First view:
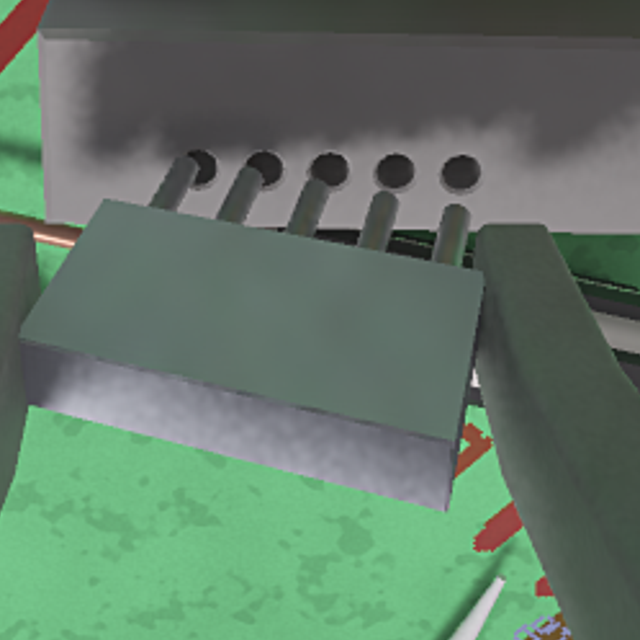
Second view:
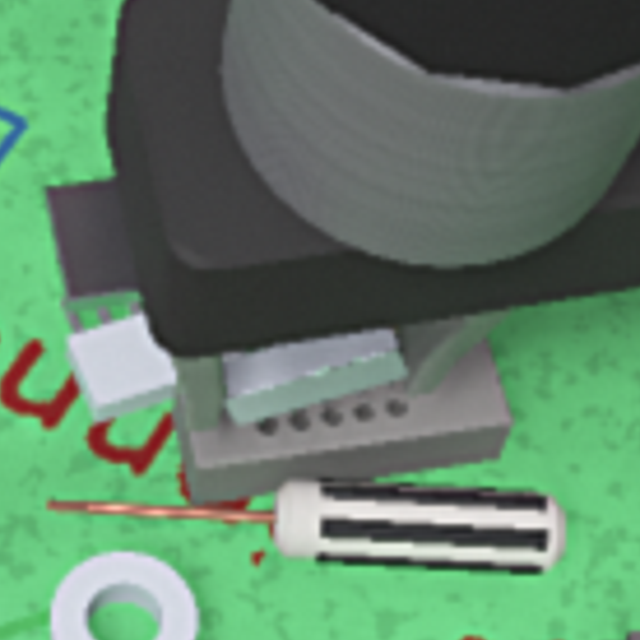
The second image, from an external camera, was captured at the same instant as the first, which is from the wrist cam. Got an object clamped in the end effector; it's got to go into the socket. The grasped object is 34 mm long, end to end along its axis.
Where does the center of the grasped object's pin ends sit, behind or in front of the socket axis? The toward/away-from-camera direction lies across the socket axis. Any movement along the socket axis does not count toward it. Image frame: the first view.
in front

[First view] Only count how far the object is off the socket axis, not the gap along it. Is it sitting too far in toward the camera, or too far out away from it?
Too far in toward the camera

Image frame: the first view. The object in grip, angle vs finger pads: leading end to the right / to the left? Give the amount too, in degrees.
18° right

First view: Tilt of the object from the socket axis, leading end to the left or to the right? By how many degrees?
19° right

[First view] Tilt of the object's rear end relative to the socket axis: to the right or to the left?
left

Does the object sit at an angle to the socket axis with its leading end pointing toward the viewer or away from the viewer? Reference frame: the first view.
toward

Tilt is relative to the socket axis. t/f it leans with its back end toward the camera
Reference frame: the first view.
false
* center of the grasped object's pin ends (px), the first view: (316, 189)
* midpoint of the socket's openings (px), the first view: (330, 172)
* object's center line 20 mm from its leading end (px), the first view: (267, 311)
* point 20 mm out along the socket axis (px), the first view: (345, 264)
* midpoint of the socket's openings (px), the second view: (332, 416)
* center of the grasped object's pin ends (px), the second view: (326, 398)
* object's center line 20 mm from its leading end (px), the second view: (313, 375)
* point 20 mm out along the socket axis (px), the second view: (343, 374)
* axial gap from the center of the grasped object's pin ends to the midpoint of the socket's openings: 0.67 cm
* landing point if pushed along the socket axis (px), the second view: (322, 412)
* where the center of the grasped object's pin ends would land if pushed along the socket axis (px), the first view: (313, 162)

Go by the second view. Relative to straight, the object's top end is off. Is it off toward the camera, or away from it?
toward
